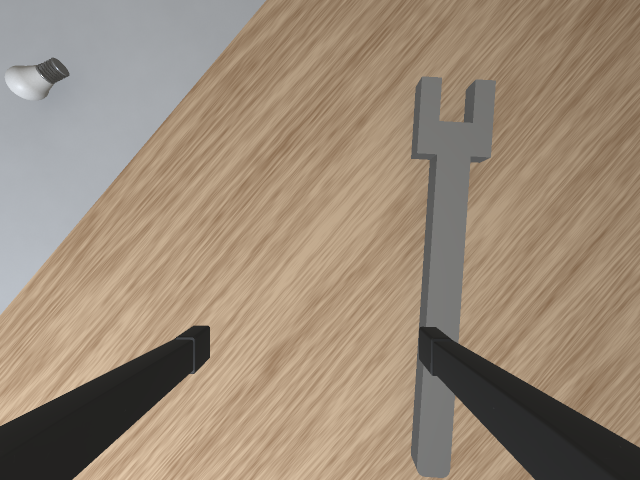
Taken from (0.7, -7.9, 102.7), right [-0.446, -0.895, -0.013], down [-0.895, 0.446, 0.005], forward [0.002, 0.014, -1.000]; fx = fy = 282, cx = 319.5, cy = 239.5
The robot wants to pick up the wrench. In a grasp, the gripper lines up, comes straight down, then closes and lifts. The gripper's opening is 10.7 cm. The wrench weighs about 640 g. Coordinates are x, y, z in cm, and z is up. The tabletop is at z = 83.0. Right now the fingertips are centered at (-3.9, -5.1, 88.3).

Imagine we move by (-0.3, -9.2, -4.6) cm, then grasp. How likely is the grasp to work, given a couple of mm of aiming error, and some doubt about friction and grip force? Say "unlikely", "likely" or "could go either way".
likely

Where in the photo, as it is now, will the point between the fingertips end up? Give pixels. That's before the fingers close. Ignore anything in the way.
(440, 260)

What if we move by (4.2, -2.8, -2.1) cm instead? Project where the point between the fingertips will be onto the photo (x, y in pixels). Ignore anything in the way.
(325, 244)

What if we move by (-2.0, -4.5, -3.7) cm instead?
(393, 318)
